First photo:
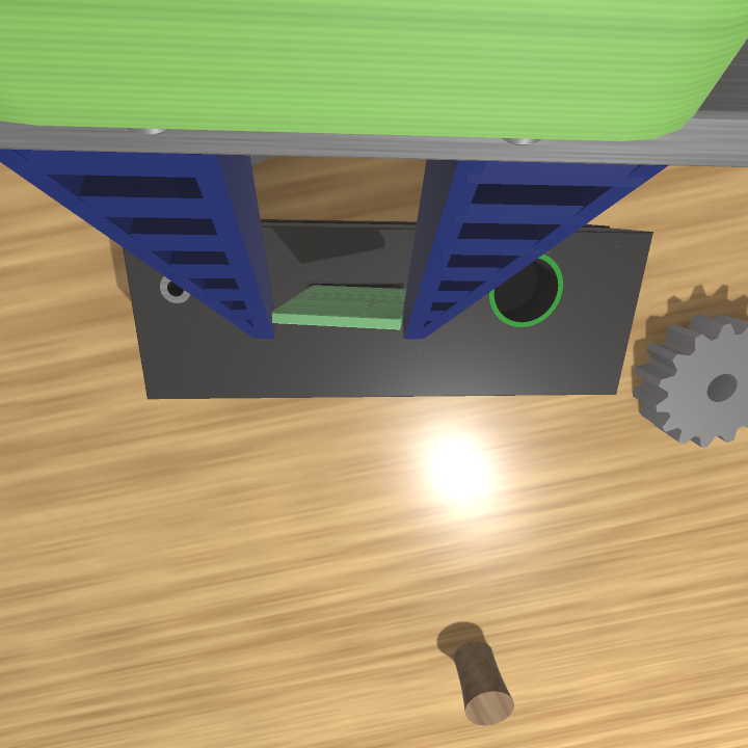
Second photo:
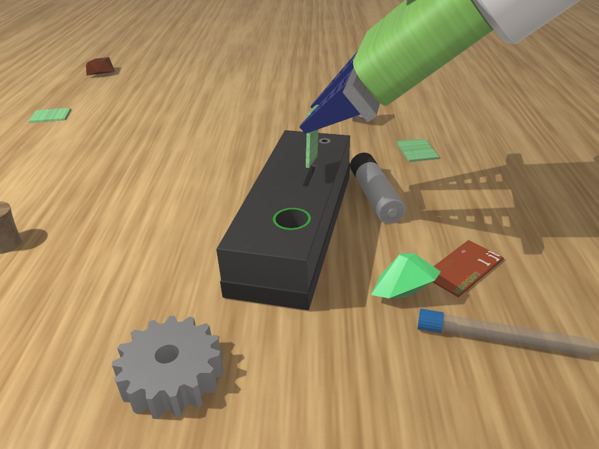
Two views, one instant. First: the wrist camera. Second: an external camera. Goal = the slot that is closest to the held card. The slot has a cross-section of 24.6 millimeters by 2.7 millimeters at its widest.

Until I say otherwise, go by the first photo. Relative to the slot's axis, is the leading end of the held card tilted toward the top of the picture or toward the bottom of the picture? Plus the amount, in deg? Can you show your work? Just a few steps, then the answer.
Leading end at (361, 291)
30 mm back along its center line: (336, 318)
If it were straight, that would be at (370, 319)
The difference has a component of 1.0 px toward the top of the picture
At about 5.27 px/mm, that's 1.0 / 5.27 = 0.2 mm
Its back end leans asin(0.2 / 30) = 0° that way
So: 0°
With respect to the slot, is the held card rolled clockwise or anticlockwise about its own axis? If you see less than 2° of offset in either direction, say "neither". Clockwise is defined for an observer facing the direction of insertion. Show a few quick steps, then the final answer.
Across its leading end, its midline runs from (313, 289) to (409, 293)
Matched to the slot, that would run from (313, 289) to (409, 293)
So it's rolled about 0°
So: neither
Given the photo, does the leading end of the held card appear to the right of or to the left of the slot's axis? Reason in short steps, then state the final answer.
Leading end at (361, 291), slot at (355, 289)
Gap along the axis ≈ 10.0 mm
Pushed straight in, it lands at (358, 284)
Its miss has a component of 3.5 px to the right
Scale that way ≈ 3.74 px/mm
Offset = 3.5 / 3.74 = 0.9 mm
So: Right
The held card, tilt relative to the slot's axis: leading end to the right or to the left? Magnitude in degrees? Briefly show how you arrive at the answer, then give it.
Leading end at (361, 291)
30 mm back along its center line: (336, 318)
If it were straight, that would be at (370, 319)
The difference has a component of 33.6 px to the left
At about 5.37 px/mm, that's 33.6 / 5.37 = 6.3 mm
Its back end leans asin(6.3 / 30) = 12° that way, so its leading end points to the right
So: 12° right
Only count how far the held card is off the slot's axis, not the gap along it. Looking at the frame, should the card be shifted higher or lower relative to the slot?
Lower
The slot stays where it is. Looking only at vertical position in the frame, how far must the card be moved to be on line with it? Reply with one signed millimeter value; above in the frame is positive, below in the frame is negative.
-1.3 mm
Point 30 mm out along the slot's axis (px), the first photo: (362, 314)
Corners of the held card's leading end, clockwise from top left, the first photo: (313, 284), (410, 289), (409, 297), (313, 293)
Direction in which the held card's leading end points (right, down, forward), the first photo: [0.14, -0.35, 0.93]
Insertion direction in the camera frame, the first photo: [-0.07, -0.36, 0.93]
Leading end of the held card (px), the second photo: (311, 162)
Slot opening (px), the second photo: (310, 175)
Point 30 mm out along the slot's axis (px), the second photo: (309, 130)
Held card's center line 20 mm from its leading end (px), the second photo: (312, 129)
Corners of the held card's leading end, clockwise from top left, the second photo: (314, 156), (317, 156), (309, 168), (305, 167)
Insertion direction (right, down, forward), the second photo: [0.02, 0.81, 0.59]
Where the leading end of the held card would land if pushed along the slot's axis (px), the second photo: (311, 176)
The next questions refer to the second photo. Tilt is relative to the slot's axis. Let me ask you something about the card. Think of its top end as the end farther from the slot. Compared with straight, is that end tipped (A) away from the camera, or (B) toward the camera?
A
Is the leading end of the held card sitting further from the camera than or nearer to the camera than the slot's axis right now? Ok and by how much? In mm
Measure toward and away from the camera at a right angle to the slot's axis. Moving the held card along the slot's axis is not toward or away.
1.2 mm nearer
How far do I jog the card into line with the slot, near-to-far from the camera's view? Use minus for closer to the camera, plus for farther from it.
+1.2 mm
